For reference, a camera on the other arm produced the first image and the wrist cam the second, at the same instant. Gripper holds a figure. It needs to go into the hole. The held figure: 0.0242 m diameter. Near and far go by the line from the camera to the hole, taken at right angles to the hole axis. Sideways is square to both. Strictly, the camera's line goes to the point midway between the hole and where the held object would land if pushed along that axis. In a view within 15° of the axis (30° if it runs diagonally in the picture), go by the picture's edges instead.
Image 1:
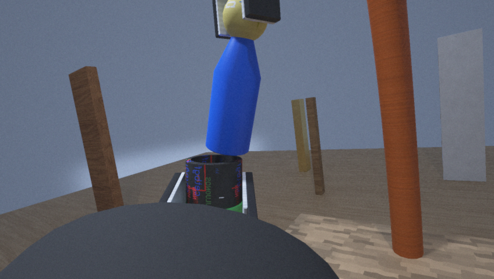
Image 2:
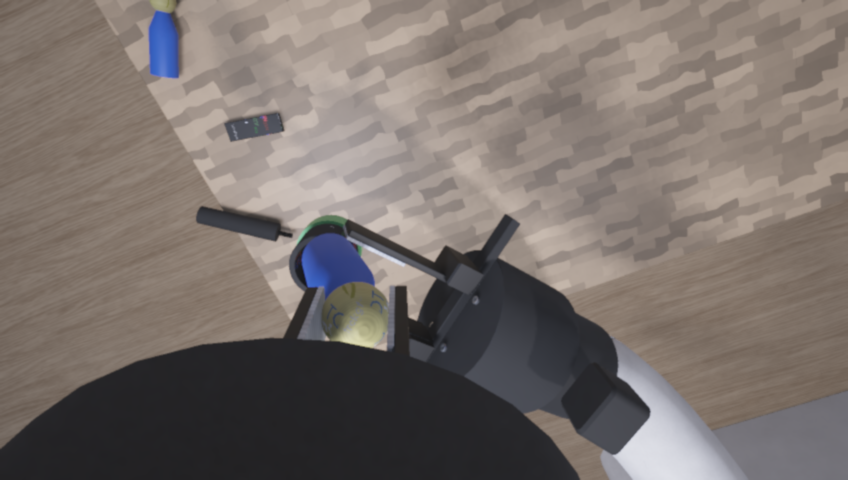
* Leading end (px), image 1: [227, 147]
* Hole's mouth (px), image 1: [214, 158]
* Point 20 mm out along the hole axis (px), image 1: [213, 122]
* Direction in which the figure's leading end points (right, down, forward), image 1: [-0.15, 0.94, 0.29]
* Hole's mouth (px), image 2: [322, 266]
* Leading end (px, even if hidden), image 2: [329, 258]
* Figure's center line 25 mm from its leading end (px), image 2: [337, 275]
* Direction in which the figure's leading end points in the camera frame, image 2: [-0.34, -0.23, 0.91]
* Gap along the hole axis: 6.2 mm
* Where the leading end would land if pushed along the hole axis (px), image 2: [331, 254]
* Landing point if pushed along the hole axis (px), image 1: [227, 158]
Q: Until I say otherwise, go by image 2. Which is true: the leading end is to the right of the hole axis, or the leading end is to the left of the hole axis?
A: Right
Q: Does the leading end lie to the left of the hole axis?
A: No
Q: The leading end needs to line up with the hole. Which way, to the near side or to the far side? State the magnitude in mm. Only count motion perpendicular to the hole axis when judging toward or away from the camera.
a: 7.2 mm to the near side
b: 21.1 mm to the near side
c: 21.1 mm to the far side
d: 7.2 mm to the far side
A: d
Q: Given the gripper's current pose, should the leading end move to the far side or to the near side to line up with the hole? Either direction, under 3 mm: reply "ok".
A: Far side
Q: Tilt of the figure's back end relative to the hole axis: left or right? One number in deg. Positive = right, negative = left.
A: 13
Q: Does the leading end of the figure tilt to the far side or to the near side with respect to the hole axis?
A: Far side
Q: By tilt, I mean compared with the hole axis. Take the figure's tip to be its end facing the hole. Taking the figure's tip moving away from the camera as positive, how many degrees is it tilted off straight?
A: 7°
